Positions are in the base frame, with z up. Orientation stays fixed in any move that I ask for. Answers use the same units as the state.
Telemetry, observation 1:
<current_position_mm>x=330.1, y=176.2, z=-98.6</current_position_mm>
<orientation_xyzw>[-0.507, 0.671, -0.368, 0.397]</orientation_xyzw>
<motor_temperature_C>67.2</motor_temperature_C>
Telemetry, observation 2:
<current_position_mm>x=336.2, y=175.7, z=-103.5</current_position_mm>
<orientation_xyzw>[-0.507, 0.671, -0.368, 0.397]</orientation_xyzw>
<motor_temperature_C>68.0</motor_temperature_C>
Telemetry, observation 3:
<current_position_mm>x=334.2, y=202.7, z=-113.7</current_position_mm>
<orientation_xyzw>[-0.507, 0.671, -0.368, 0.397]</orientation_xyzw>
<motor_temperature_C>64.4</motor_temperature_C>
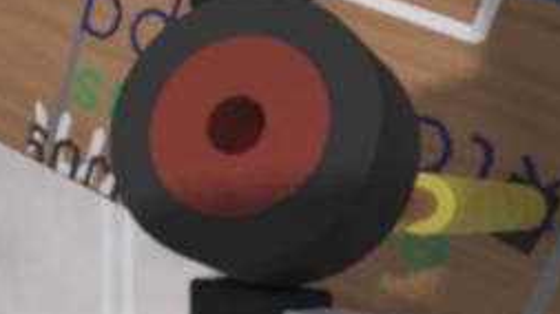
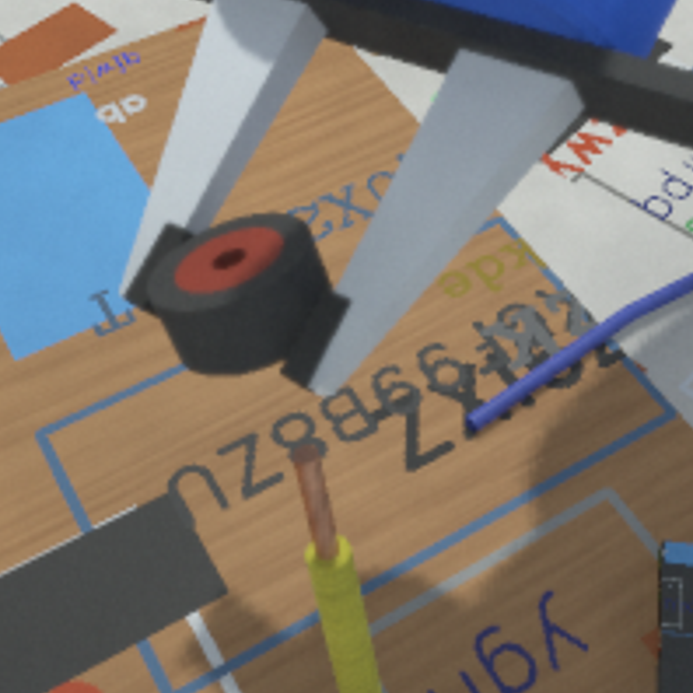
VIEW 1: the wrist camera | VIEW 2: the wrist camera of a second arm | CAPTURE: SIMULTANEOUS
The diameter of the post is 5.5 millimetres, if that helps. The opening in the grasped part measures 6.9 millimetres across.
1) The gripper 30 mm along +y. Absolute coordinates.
x=334.2, y=232.7, z=-113.7
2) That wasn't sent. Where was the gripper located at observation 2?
x=336.2, y=175.7, z=-103.5
